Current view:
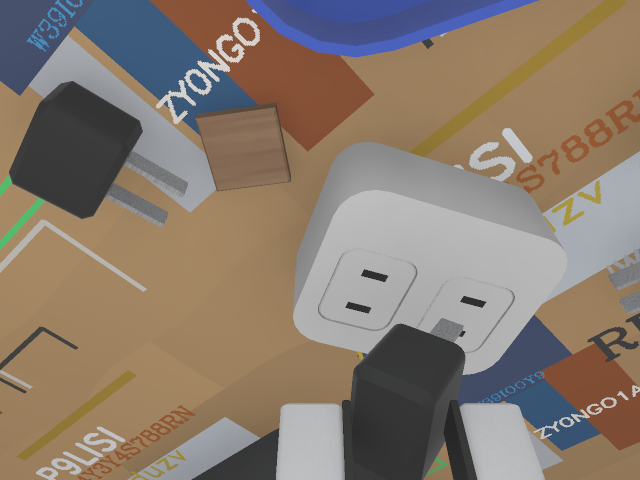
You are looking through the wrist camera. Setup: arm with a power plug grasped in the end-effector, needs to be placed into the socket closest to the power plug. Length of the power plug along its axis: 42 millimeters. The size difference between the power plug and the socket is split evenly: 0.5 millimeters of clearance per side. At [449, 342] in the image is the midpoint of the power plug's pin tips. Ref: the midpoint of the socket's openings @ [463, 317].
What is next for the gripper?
Swing the power plug's back end 26° to the right and 23° further from the camera, pivoting on its tip. Roll it 19° clockwise, as seen from its back end. Shift the power plug 6 mm to the right and 3 mm further from the camera. Then push it straight in.
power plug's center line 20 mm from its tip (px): [421, 381]
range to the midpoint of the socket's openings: 16.8 cm
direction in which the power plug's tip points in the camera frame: [0.53, -0.34, 0.78]
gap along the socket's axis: 11 mm
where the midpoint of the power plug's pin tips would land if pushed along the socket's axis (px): [441, 314]
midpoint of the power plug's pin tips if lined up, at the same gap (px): [471, 344]
